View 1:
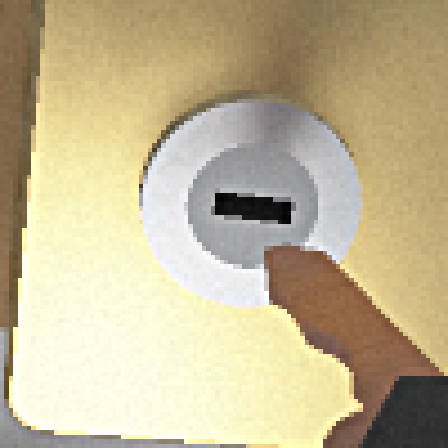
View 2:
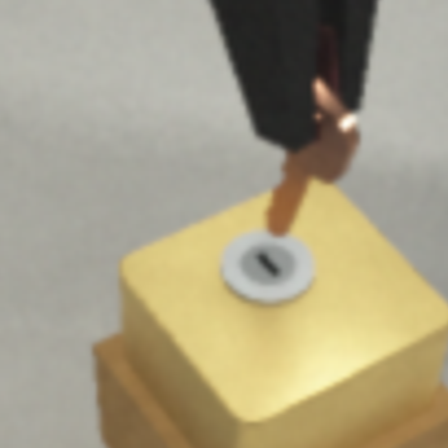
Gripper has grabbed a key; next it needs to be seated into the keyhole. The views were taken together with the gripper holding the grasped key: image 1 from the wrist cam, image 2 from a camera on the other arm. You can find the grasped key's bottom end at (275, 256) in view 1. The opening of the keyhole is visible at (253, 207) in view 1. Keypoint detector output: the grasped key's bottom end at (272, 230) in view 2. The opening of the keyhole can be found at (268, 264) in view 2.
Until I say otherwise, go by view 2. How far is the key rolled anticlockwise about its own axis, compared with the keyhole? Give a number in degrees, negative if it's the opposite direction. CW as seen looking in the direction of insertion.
13
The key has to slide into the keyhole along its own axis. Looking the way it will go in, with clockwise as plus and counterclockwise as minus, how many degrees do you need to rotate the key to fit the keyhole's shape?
+13°
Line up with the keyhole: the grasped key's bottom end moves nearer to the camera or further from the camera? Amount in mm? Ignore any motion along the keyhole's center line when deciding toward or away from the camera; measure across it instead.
further, 1 mm
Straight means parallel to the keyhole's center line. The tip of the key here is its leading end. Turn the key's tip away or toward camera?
toward
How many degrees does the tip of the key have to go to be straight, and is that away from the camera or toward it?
12°, toward the camera
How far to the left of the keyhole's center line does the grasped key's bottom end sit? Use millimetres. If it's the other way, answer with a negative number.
0
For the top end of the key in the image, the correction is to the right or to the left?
left
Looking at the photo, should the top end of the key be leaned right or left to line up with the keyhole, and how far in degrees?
Left, 9°
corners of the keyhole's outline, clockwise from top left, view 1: (216, 190), (294, 200), (289, 224), (212, 214)
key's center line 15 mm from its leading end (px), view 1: (339, 327)
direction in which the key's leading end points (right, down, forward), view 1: [-0.48, -0.51, 0.71]
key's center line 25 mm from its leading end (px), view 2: (295, 171)
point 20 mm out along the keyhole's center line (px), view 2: (272, 205)
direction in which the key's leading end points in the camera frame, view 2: [-0.18, 0.37, 0.91]
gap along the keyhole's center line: 12 mm
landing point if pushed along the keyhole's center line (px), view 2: (269, 266)
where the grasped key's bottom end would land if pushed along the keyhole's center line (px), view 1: (260, 208)
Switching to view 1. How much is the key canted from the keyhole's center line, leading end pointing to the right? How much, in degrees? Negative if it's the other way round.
-14
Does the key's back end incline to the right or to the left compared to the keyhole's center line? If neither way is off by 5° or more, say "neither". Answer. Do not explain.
right
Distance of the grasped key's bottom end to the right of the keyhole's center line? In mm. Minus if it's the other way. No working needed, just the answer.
1
